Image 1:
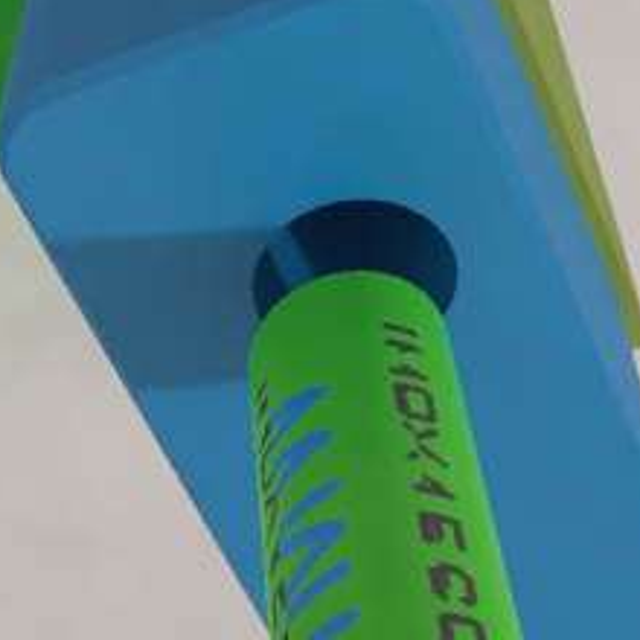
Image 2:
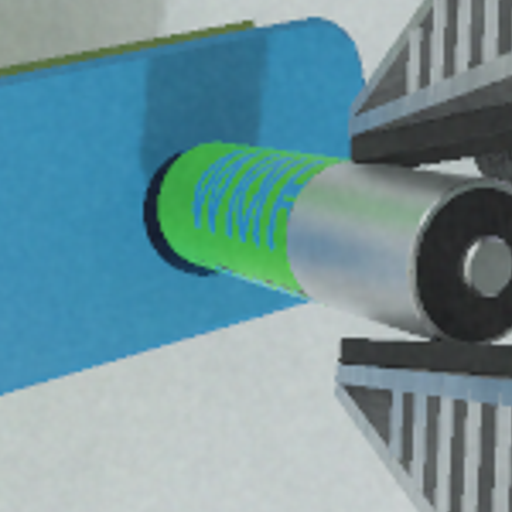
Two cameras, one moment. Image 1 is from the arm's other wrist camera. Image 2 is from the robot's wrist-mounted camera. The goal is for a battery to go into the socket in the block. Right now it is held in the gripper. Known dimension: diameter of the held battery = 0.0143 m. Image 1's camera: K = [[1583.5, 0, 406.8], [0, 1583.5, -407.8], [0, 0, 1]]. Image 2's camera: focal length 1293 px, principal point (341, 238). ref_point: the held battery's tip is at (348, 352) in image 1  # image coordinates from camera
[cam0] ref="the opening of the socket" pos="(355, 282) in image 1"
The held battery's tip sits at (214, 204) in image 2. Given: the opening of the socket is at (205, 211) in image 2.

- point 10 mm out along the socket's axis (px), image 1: (364, 391)
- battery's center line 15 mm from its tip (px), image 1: (376, 525)
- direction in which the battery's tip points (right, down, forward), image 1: [-0.15, -0.27, 0.95]
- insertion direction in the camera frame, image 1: [-0.09, -0.35, 0.93]
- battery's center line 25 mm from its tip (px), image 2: (325, 229)
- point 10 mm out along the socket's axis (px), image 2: (237, 214)
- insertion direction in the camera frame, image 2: [-0.46, -0.06, 0.89]
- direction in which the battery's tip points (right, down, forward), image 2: [-0.52, -0.12, 0.84]
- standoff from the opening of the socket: 5 mm
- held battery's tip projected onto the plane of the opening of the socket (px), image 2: (197, 202)
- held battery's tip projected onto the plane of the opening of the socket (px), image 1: (344, 294)
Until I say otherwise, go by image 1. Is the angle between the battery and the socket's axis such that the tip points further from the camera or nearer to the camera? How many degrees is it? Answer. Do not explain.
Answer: 5° further
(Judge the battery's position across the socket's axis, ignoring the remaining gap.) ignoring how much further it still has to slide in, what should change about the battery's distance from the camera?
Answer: make it closer
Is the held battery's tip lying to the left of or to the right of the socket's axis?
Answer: left
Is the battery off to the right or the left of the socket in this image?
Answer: The left
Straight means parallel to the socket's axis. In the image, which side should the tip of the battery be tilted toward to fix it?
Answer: Right
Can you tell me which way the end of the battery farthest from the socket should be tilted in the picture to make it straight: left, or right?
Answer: Left
